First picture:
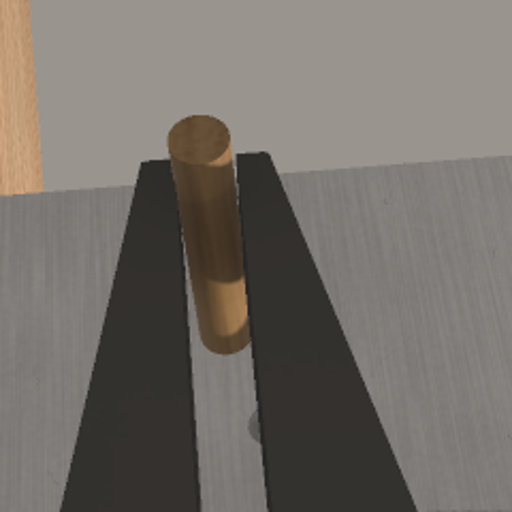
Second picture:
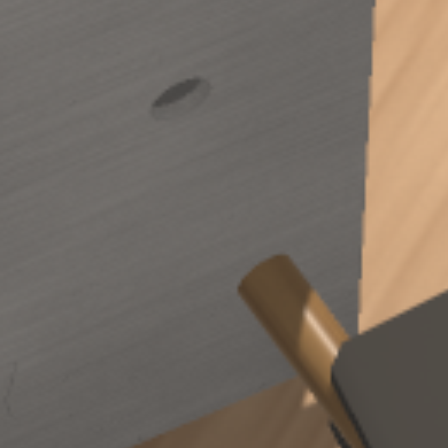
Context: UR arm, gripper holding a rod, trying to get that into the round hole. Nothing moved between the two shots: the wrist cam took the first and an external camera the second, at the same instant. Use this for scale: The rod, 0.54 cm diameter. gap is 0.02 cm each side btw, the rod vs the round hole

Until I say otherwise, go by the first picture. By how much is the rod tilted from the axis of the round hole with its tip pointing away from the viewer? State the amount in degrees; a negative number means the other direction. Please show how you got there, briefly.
If it were straight, the rod would be seen about 40° from end-on
It's seen about 32° from end-on
Its rear end leans 40 - 32 = 8° toward the viewer, so its tip points away from the viewer
Answer: 8

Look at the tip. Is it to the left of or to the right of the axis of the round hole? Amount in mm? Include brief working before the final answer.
Tip at [226, 331], round hole at [274, 425]
Gap along the axis ≈ 16.4 mm
Pushed straight in, it lands at [234, 428]
Its miss has a component of 40.8 px to the left
Scale that way ≈ 9.27 px/mm
Offset = 40.8 / 9.27 = 4.4 mm
Answer: 4.4 mm left

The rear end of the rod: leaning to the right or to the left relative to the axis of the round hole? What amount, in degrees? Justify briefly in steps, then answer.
Tip at [226, 331]
30 mm back along its center line: [199, 147]
If it were straight, that would be at [209, 113]
The difference has a component of 10.8 px to the left
At about 11.57 px/mm, that's 10.8 / 11.57 = 0.9 mm
Its rear end leans asin(0.9 / 30) = 2° that way, so its tip points to the right
Answer: 2° left
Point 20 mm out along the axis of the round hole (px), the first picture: [268, 305]
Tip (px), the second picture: [263, 275]
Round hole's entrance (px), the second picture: [180, 99]
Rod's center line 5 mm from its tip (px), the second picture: [296, 319]
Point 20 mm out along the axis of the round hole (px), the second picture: [283, 283]
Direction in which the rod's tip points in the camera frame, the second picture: [-0.56, -0.74, 0.37]
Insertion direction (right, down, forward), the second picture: [-0.45, -0.78, 0.44]
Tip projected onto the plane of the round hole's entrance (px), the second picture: [180, 126]
